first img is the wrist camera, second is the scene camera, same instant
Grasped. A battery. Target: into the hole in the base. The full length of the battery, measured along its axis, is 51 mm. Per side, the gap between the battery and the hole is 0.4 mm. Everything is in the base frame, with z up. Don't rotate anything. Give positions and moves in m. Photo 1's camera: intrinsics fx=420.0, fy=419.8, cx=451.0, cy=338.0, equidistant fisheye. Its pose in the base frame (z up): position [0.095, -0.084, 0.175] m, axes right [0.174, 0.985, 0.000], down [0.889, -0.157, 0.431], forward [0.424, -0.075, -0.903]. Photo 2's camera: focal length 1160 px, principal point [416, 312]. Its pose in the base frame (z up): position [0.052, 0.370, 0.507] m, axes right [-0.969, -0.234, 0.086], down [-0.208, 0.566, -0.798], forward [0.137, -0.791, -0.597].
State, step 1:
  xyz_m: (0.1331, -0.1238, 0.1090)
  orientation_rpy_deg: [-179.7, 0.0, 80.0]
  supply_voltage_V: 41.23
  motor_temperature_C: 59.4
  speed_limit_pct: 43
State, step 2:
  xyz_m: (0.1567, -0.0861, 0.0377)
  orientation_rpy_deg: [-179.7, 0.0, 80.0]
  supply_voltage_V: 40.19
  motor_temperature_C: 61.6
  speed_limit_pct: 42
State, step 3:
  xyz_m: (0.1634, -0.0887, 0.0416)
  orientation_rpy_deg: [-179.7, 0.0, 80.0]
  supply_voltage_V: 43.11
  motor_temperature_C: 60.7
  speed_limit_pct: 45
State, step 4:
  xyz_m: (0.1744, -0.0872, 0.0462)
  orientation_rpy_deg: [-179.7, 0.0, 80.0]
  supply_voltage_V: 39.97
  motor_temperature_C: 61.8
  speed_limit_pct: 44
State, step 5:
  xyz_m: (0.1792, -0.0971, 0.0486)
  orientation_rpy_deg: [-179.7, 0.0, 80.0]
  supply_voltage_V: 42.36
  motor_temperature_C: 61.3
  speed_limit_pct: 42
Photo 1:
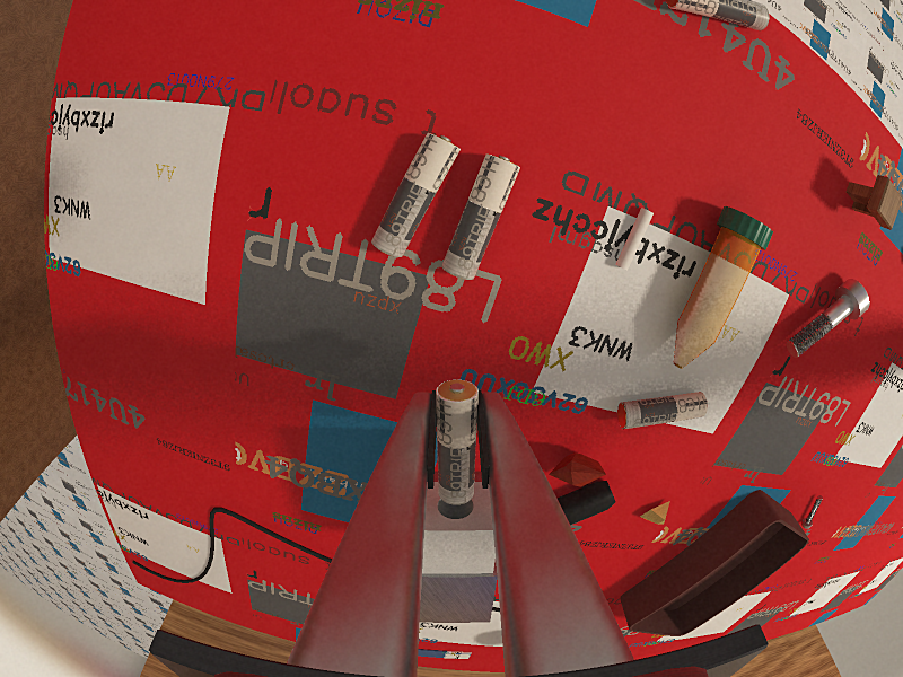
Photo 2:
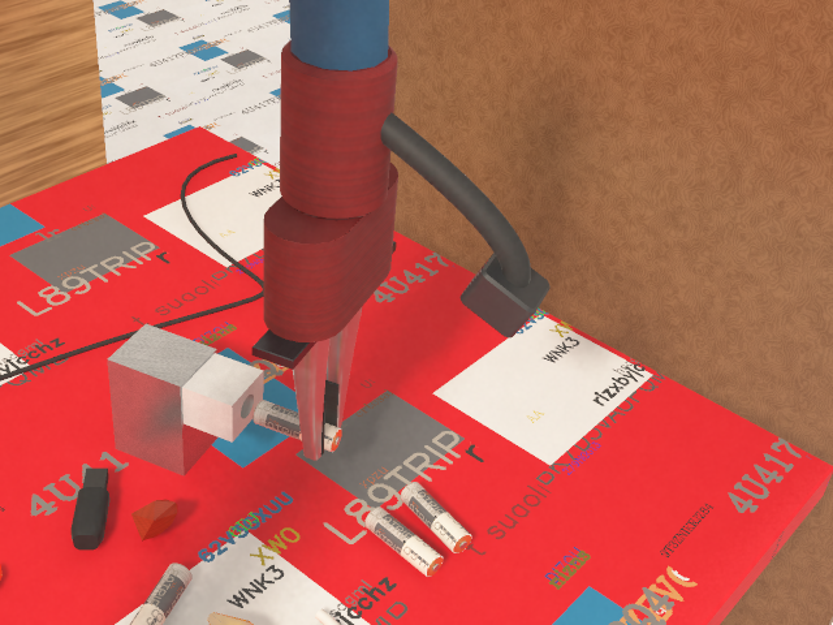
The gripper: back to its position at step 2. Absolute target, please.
(0.1567, -0.0861, 0.0377)
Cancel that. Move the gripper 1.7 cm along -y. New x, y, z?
(0.1792, -0.1141, 0.0486)
